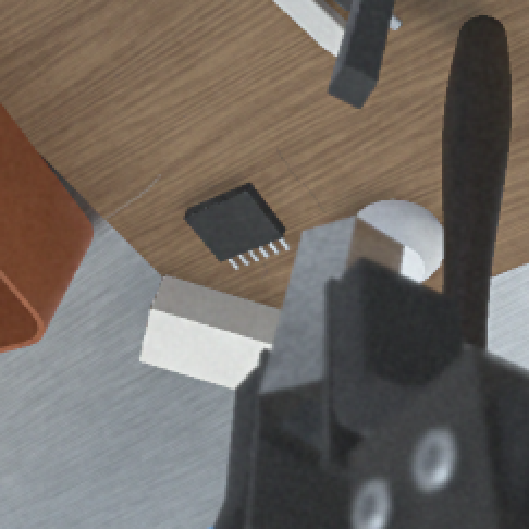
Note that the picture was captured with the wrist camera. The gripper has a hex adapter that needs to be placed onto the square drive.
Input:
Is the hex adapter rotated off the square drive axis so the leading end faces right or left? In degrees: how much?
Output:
0°

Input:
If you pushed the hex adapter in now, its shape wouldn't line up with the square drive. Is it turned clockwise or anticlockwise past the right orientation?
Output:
It's turned clockwise past it.

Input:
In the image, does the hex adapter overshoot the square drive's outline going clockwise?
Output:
Yes.

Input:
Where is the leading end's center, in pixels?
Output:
(351, 259)

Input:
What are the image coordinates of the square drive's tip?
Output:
(352, 87)

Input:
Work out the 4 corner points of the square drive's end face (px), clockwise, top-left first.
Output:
(343, 63), (378, 81), (360, 110), (326, 92)

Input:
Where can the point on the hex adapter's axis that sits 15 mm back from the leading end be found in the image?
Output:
(335, 340)

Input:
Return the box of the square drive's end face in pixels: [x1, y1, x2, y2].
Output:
[326, 63, 378, 110]

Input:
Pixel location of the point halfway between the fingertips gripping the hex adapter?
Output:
(341, 335)

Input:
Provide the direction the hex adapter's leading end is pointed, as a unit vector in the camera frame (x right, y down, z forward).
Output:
[0.14, -0.64, 0.75]

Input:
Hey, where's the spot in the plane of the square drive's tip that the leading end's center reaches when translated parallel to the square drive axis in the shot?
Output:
(383, 100)
